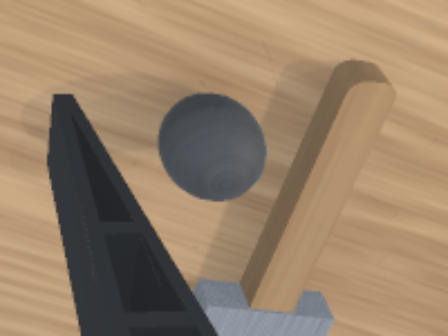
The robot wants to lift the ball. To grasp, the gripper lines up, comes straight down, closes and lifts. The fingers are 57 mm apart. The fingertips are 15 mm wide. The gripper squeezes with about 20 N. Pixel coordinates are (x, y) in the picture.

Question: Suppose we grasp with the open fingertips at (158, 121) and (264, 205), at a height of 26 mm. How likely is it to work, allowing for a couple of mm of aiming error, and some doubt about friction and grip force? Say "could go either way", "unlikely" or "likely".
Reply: could go either way
